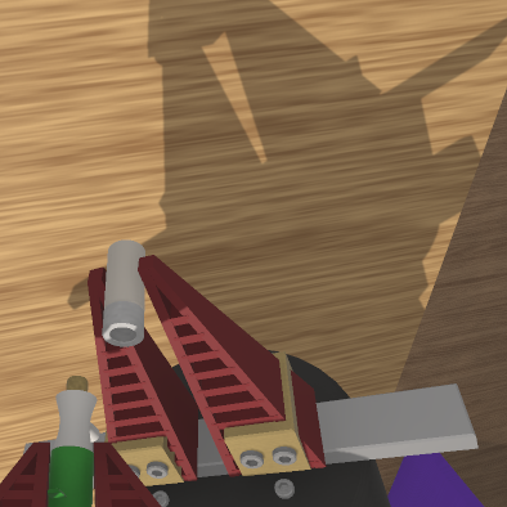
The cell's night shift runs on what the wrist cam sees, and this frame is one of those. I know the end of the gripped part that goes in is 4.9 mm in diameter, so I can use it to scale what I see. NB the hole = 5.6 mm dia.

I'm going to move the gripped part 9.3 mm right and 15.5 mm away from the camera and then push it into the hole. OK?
No. That move goes the wrong way. Tilt the gripped part's back end 3° towards the camera, pivoting on its tip. Shift the gripped part 9.3 mm right and 15.5 mm towards the camera. Then push it straight in.
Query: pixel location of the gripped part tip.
x=77, y=380
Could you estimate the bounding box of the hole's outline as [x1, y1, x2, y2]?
[109, 327, 136, 342]
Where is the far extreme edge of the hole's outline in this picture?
x=122, y=342
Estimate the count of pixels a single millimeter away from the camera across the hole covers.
2.7
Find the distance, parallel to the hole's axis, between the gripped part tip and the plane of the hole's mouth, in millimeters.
2.7 mm
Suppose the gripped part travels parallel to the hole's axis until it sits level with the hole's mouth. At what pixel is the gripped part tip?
x=78, y=369
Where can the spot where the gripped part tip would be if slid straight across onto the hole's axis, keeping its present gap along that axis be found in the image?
x=122, y=345
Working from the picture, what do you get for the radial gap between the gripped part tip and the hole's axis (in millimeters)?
18.1
